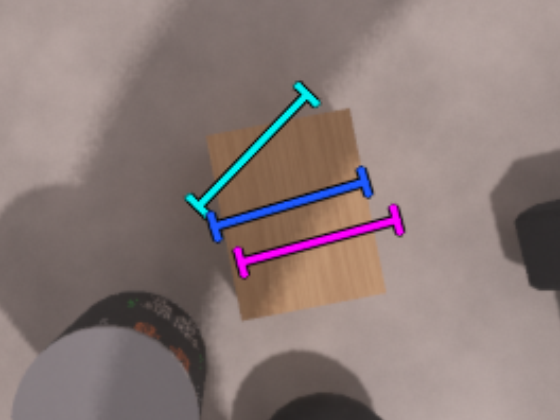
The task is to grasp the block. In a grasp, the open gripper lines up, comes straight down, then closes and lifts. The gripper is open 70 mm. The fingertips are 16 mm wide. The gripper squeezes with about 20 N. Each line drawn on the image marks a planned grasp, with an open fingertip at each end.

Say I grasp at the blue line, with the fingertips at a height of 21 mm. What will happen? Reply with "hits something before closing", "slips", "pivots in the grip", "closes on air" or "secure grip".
secure grip
